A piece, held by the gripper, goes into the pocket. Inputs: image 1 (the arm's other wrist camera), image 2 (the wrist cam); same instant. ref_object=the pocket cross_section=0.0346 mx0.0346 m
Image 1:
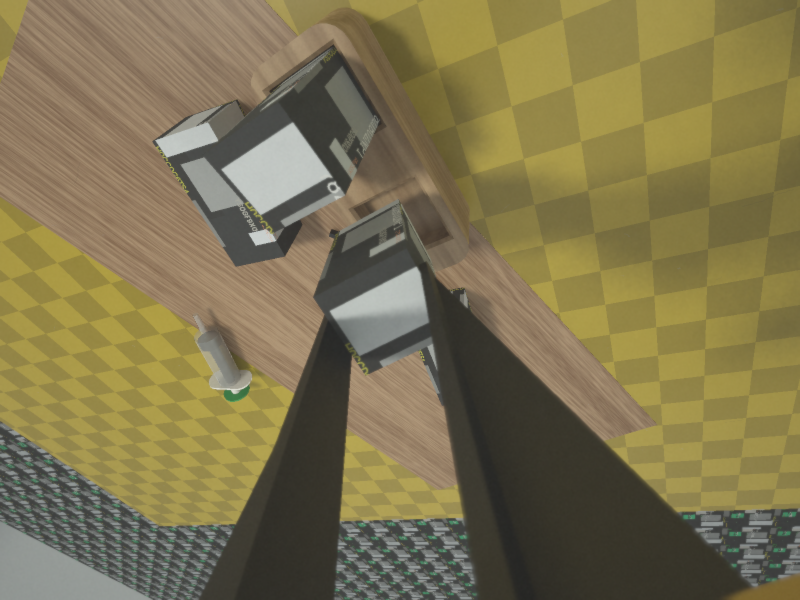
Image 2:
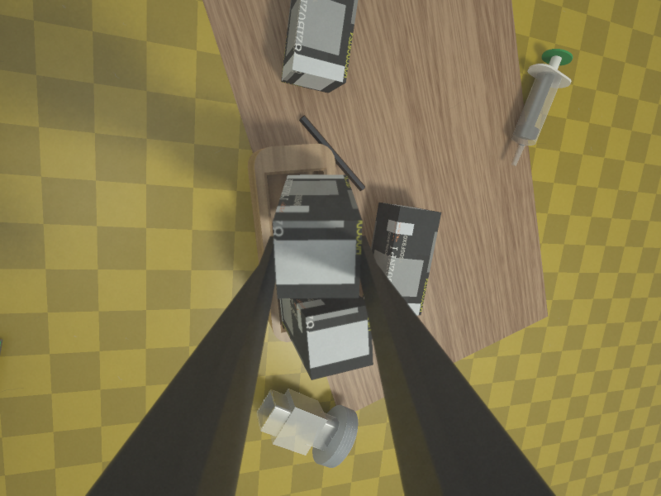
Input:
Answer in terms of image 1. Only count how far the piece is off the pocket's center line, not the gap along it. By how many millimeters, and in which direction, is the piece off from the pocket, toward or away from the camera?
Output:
4.9 mm away from the camera
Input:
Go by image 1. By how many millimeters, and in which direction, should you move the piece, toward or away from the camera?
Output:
4.9 mm toward the camera
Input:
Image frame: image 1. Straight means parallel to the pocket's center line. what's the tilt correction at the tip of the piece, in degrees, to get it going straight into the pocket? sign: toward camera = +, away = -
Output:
+19°
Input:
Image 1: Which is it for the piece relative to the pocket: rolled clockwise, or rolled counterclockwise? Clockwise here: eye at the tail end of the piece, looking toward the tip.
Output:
Clockwise
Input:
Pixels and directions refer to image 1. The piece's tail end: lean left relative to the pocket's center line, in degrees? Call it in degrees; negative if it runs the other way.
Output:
-5
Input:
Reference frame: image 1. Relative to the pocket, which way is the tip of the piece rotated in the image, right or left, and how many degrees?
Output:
Left, 5 degrees
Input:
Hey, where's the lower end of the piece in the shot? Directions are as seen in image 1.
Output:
[384, 246]
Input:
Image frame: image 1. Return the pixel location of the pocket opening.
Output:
[401, 223]
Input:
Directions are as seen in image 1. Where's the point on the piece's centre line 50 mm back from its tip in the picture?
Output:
[384, 285]
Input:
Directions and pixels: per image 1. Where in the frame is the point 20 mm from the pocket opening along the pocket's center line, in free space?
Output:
[395, 247]
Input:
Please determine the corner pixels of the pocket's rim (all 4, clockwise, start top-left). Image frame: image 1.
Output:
[352, 210], [414, 179], [449, 237], [390, 262]
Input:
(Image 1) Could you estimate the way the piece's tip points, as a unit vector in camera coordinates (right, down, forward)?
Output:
[-0.02, -0.40, 0.92]
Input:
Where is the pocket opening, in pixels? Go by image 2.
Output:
[299, 202]
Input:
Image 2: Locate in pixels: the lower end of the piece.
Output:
[317, 203]
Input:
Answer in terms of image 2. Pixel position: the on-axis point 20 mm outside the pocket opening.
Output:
[307, 205]
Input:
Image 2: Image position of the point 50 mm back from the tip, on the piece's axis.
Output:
[317, 236]
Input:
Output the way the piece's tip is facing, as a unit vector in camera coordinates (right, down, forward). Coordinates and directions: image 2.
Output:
[-0.02, -0.40, 0.92]
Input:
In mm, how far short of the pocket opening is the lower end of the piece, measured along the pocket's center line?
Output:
14.7 mm
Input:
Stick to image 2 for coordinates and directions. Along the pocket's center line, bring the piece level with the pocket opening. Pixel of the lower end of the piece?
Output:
[310, 201]
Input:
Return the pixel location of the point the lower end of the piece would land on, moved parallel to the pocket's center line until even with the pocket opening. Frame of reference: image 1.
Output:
[388, 229]
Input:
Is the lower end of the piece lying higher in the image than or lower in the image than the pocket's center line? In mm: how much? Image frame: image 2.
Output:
Higher, 2.8 mm
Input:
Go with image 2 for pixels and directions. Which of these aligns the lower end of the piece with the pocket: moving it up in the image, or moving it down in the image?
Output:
Down
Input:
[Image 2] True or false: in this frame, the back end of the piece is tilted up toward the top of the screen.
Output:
False
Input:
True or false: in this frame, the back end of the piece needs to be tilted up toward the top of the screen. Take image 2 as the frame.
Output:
True
